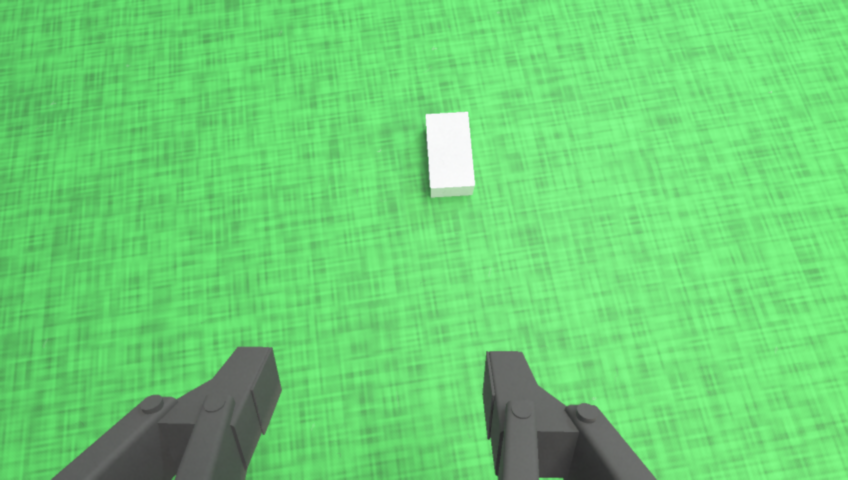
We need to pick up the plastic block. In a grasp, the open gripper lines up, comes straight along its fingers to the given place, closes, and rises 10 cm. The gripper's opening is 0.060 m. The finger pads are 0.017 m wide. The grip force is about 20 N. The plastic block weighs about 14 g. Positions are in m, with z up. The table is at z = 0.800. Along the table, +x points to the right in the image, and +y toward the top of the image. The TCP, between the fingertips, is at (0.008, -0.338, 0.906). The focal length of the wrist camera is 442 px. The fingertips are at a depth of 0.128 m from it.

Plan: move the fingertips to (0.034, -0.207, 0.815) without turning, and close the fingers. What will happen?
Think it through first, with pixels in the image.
Open fingertips: (397, 127) and (503, 128)
Their height above the table: 0.015 m
Way in: clear.
The fingers overlap it by 0.008 m from their tips.
Width at the pads: 0.024 m
Once gripped, the pads press on it about 5° from head-on.
Weight: about 14 g
Center of mass: (449, 154)
The pads can hold that.
Answer: It's held firmly, and lifts cleanly.

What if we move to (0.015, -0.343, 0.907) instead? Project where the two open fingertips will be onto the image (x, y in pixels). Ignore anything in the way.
(299, 386) and (510, 391)

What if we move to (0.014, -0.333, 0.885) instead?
(316, 353) and (493, 356)
